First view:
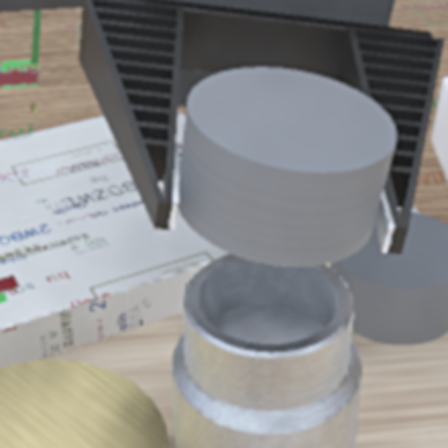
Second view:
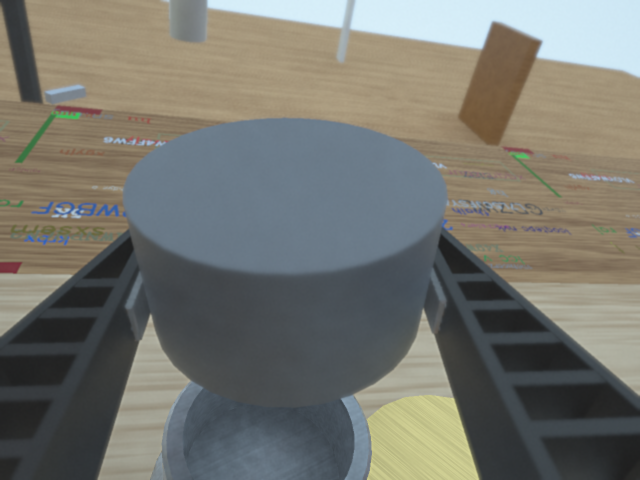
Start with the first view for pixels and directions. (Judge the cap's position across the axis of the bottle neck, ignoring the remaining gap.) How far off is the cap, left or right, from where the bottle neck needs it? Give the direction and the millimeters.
1 mm right
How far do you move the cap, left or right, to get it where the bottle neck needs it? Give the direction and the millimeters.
1 mm left
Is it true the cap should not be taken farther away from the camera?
No
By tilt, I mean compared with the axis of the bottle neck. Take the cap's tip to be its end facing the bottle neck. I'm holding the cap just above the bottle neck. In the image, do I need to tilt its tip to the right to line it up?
Yes
